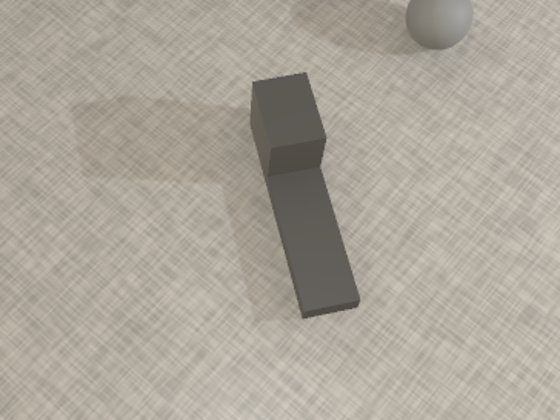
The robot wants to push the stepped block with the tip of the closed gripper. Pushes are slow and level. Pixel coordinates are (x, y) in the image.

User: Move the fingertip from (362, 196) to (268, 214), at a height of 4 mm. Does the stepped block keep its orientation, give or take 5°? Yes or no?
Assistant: No
